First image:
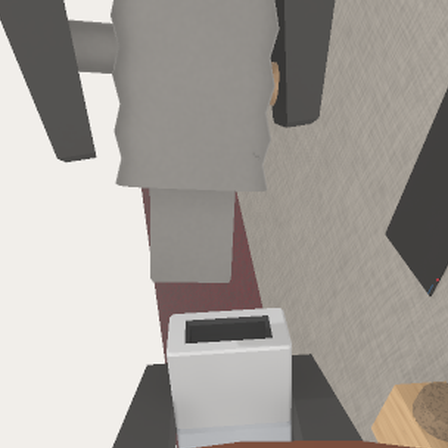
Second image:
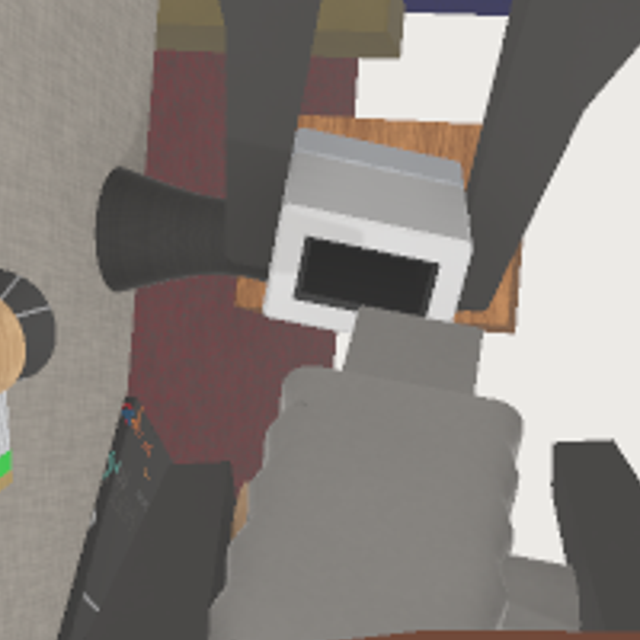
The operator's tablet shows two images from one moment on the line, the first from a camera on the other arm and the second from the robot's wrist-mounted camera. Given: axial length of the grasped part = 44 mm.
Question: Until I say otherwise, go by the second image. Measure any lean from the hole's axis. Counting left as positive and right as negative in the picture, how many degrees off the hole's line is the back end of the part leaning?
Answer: 8°

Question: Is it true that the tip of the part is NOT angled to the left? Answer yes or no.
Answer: yes

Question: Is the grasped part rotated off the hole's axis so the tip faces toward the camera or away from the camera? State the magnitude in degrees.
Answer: toward, 8°

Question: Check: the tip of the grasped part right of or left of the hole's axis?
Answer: right

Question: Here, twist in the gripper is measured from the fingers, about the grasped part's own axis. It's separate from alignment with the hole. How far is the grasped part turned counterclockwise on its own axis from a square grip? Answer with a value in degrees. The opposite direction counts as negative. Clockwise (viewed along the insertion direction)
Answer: -10

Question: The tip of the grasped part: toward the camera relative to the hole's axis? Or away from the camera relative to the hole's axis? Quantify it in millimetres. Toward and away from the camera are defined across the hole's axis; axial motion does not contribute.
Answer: away, 1.4 mm

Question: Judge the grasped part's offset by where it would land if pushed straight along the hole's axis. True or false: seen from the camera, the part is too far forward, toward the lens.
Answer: False

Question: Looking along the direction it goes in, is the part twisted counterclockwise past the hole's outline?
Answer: Yes.
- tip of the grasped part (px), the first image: (189, 277)
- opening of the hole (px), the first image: (227, 329)
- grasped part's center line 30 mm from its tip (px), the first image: (194, 56)
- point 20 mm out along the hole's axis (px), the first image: (220, 208)
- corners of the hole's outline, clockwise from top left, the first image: (189, 322), (264, 317), (268, 336), (189, 341)
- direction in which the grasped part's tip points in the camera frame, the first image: [-0.06, 0.91, 0.40]
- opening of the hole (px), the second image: (366, 281)
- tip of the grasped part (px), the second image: (418, 338)
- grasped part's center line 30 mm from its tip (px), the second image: (371, 564)
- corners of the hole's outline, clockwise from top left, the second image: (310, 243), (432, 268), (419, 318), (300, 294)
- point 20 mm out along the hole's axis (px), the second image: (362, 380)
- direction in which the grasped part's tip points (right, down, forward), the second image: [0.12, -0.63, 0.77]
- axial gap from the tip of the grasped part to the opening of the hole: 9.4 mm
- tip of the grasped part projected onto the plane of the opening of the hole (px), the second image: (416, 294)
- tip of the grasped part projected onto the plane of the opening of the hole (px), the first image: (195, 330)
